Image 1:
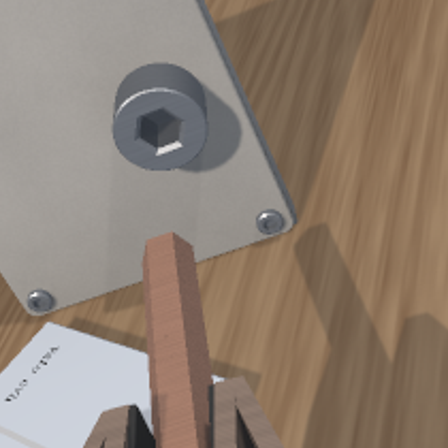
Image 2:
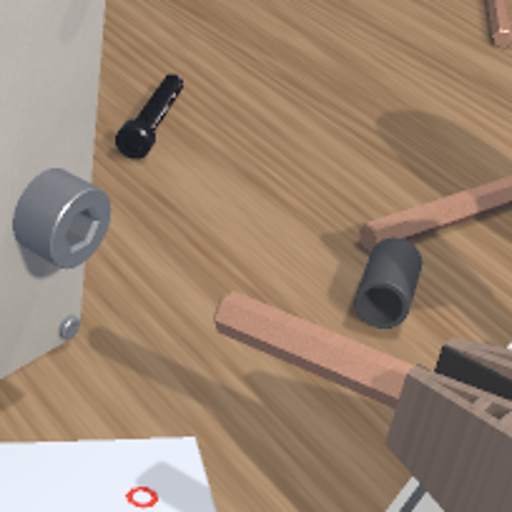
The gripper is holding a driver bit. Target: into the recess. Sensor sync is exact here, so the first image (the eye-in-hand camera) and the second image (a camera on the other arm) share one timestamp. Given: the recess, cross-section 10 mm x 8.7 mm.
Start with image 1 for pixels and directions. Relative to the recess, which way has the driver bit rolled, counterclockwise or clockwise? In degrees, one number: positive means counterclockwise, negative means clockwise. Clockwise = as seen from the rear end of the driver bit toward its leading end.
-4

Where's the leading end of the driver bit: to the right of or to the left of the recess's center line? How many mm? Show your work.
Leading end at (167, 252), recess at (160, 131)
Gap along the axis ≈ 41.7 mm
Pushed straight in, it lands at (167, 135)
Its miss has a component of 6.9 px right
Scale that way ≈ 4.58 px/mm
Offset = 6.9 / 4.58 = 1.5 mm
Answer: right, 1.5 mm

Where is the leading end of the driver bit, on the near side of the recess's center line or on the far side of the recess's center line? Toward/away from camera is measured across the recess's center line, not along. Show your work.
Image 1: leading end at (167, 252), recess at (160, 131)
Image 2: leading end at (223, 310), recess at (82, 229)
Let g be the gap along the axis, d the offset away from image 1's camera, and s the offset to the right in image 1
s ≈ 1.5 mm
In image 1 it looks 21.9 mm out along the axis: 0.51 g + 0.86 d - 0.01 s = 21.9
In image 2 it looks 35.6 mm out along the axis: 0.83 g + 0.15 d + 0.53 s = 35.6
Solving: g = 41.8 mm, d = 0.7 mm
Answer: far side

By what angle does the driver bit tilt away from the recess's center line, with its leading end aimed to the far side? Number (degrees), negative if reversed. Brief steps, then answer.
Leading end at (167, 252)
30 mm back along its center line: (178, 358)
If it were straight, that would be at (167, 370)
The difference has a component of 12.2 px to the near side
At about 4.73 px/mm, that's 12.2 / 4.73 = 2.6 mm
Its rear end leans asin(2.6 / 30) = 5° that way, so its leading end points to the far side
Answer: 5

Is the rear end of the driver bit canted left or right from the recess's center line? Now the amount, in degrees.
right, 3 degrees

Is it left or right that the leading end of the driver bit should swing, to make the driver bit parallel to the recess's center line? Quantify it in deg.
right, 3 degrees
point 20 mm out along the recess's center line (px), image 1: (159, 182)
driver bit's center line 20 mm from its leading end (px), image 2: (302, 343)
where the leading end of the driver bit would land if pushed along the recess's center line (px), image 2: (84, 233)

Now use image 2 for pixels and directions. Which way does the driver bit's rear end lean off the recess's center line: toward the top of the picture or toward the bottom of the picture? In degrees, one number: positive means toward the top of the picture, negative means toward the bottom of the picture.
6

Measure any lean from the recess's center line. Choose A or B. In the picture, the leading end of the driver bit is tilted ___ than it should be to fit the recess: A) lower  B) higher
A
